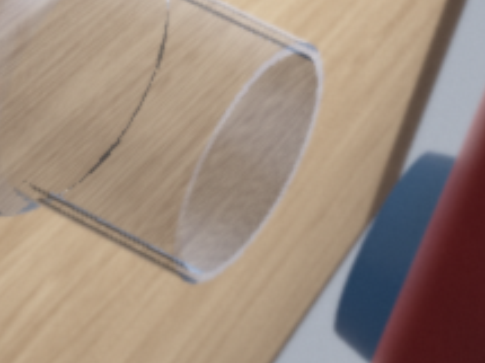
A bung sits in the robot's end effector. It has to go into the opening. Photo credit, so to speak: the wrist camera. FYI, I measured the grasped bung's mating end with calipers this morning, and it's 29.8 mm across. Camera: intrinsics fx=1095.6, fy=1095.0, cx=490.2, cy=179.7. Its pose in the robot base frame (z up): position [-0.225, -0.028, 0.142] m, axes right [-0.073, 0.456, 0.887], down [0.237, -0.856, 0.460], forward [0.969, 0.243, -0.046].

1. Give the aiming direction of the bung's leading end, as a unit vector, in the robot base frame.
[0.10, 0.00, -0.99]
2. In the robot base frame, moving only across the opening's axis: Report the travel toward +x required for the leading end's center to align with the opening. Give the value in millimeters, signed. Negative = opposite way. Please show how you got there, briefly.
Move toward the bottom of the picture ≈ -1.4 mm, along [0.16, -0.99, 0.02]
Move away from the viewer ≈ 4.7 mm, along [0.98, 0.16, 0.10]
x: -1.4 × 0.16 + 4.7 × 0.98 = 4.4 mm
Answer: 4.4
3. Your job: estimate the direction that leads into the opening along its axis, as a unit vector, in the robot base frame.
[0.10, 0.00, -0.99]
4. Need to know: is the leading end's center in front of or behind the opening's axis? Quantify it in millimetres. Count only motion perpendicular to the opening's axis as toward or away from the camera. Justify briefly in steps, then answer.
Leading end at (387, 243), opening at (254, 164)
Gap along the axis ≈ 20.5 mm
Pushed straight in, it lands at (237, 168)
Its miss has a component of 13.3 px toward the viewer
Scale that way ≈ 2.85 px/mm
Offset = 13.3 / 2.85 = 4.7 mm
Answer: in front, 4.7 mm
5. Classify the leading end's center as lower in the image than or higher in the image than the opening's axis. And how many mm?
lower, 1.4 mm
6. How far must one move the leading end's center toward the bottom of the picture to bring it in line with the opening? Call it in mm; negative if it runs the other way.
-1.4
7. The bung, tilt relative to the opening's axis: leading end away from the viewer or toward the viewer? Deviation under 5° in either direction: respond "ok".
ok
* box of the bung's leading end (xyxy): [334, 150, 435, 336]
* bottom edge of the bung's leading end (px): (339, 336)
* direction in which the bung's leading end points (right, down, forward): [-0.89, -0.43, 0.14]
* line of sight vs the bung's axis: 78°
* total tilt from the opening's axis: 0°
